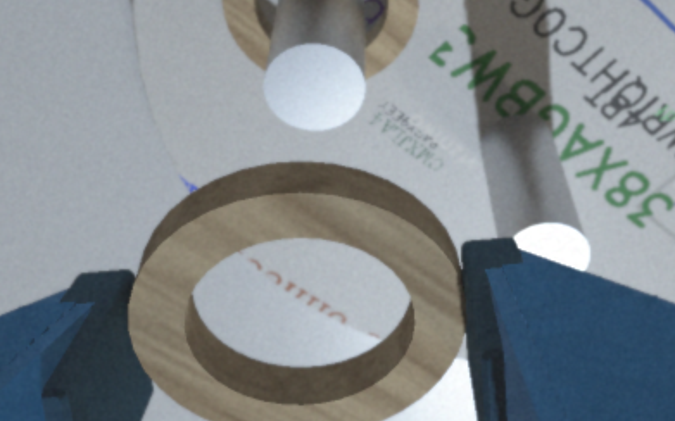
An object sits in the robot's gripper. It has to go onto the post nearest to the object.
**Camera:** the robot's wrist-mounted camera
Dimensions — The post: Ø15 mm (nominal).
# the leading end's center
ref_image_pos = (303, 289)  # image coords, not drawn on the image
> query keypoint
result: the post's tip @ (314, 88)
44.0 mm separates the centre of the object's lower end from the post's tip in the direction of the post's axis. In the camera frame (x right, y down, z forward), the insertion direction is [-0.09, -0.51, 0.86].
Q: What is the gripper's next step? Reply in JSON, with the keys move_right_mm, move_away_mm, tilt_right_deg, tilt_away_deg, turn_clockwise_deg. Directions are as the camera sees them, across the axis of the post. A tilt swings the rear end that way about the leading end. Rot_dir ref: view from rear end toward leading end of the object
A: {"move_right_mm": -0.6, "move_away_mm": 1.0, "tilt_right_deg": -1, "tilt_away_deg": 0, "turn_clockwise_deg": 0}
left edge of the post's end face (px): (263, 84)
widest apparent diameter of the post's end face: 102 px
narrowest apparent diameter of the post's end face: 86 px
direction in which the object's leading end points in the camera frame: [-0.10, -0.51, 0.86]
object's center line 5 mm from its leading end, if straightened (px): (301, 323)
